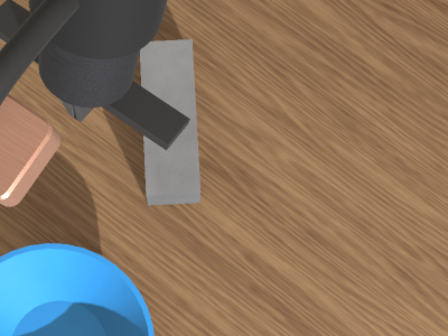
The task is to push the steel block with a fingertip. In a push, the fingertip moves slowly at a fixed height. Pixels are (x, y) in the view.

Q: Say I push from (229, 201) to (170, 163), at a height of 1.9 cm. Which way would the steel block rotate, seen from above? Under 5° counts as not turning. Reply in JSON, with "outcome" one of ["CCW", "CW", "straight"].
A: {"outcome": "CW"}
